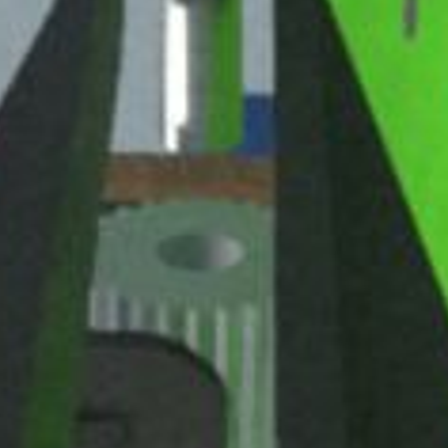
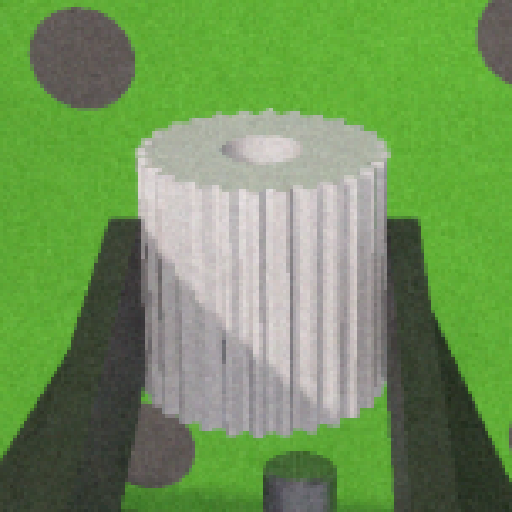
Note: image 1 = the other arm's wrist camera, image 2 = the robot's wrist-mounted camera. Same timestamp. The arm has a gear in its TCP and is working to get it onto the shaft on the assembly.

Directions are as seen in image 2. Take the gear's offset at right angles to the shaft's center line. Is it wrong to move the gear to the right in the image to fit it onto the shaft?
No
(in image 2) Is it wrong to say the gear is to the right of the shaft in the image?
Yes
